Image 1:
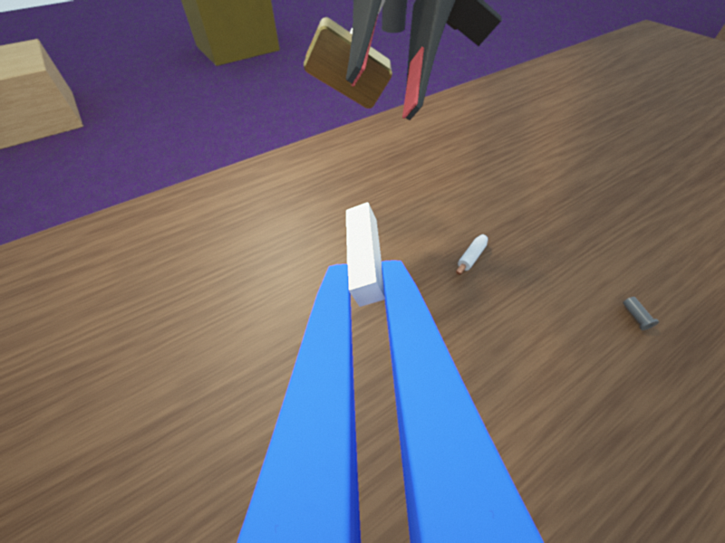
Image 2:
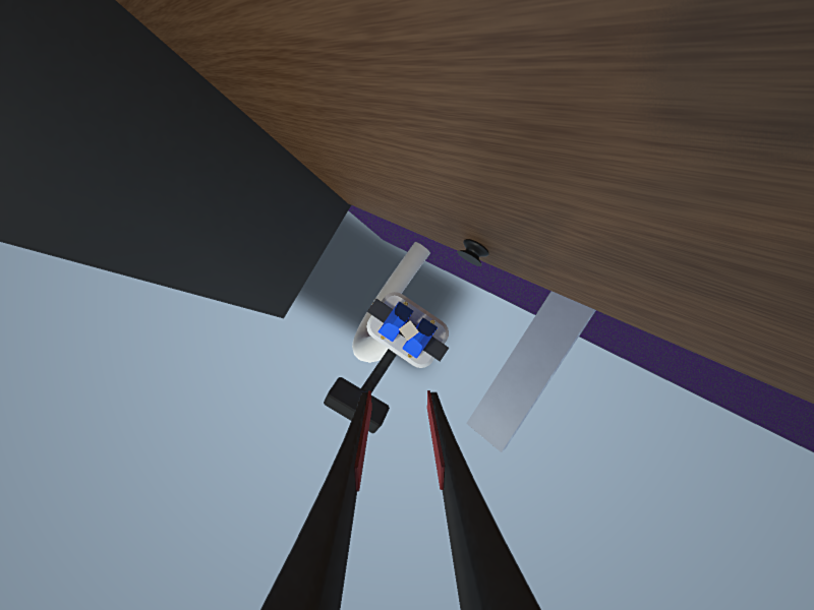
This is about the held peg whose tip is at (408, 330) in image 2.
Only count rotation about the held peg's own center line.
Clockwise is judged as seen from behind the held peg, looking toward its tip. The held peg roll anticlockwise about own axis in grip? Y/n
Yes
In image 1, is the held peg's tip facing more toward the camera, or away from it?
Away
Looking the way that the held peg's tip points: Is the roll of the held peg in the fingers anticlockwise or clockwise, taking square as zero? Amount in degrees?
19° anticlockwise
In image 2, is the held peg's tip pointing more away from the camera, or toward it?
Toward
